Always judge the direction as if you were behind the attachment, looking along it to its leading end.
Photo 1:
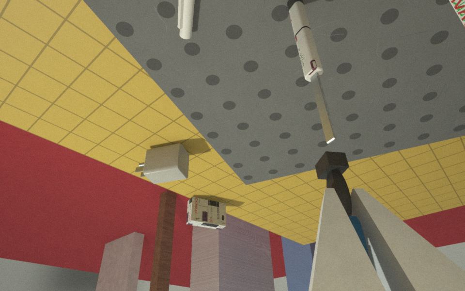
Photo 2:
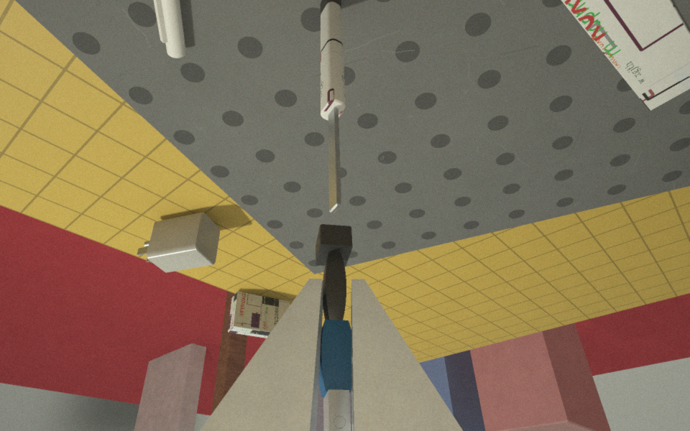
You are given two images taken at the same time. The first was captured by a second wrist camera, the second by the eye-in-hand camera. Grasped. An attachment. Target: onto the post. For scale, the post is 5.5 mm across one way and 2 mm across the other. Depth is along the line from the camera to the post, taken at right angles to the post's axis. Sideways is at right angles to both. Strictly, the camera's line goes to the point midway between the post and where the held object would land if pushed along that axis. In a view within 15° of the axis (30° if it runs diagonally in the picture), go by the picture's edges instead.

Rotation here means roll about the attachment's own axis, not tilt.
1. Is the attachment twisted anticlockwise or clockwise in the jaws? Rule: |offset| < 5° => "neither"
clockwise
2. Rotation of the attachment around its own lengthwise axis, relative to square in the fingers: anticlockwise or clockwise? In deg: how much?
clockwise, 9.4°
